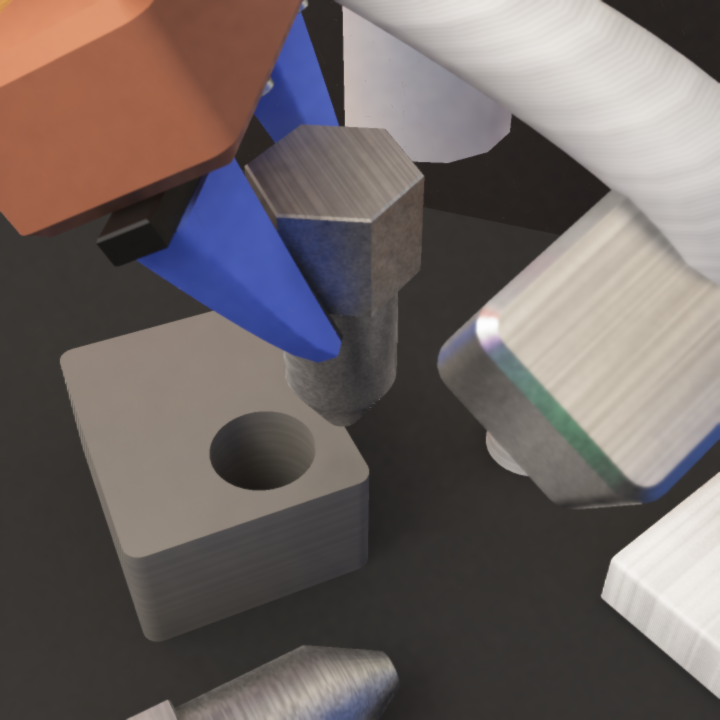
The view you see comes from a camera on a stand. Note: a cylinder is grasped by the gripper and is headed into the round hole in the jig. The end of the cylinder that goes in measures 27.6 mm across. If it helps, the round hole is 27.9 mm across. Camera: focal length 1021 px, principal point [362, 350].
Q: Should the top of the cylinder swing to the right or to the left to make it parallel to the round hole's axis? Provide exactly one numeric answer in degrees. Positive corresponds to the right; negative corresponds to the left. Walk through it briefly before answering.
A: Leading end at [342, 412]
50 mm back along its center line: [337, 265]
If it were straight, that would be at [340, 257]
The difference has a component of 4.3 px to the left
At about 4.45 px/mm, that's 4.3 / 4.45 = 1.0 mm
Its top leans asin(1.0 / 50) = 1° that way, so its leading end points to the right
So: 1
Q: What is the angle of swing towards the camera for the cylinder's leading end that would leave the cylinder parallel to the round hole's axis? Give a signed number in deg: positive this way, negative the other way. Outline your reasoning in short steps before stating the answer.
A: Leading end at [342, 412]
50 mm back along its center line: [337, 265]
If it were straight, that would be at [340, 257]
The difference has a component of 7.5 px nearer to the camera
At about 2.72 px/mm, that's 7.5 / 2.72 = 2.8 mm
Its top leans asin(2.8 / 50) = 3° that way, so its leading end points further from the camera
So: 3
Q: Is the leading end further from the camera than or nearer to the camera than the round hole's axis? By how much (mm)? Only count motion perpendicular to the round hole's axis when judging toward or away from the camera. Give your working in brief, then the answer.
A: Leading end at [342, 412], round hole at [262, 449]
Gap along the axis ≈ 10.1 mm
Pushed straight in, it lands at [342, 439]
Its miss has a component of 5.9 px further from the camera
Scale that way ≈ 2.81 px/mm
Offset = 5.9 / 2.81 = 2.1 mm
So: Further, 2.1 mm
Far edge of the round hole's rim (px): [262, 411]
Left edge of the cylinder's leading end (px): [324, 413]
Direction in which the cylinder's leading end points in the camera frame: [0.01, 0.70, 0.71]
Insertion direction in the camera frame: [-0.01, 0.74, 0.67]
